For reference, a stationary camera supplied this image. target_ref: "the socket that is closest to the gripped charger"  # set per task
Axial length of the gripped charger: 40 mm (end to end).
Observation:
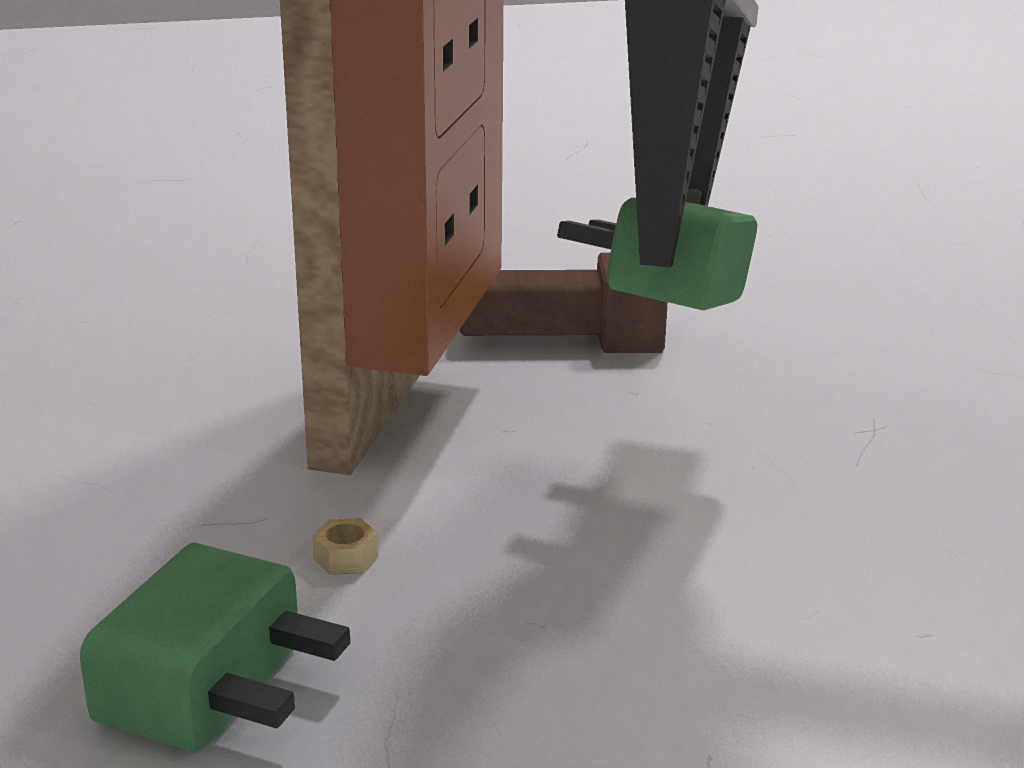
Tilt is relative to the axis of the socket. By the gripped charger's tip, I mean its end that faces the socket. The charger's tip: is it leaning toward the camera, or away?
away
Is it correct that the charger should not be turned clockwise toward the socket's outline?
Yes
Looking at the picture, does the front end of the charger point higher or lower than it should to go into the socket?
higher
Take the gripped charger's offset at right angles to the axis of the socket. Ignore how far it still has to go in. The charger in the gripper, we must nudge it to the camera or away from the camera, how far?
Away from the camera, 1.5 mm.
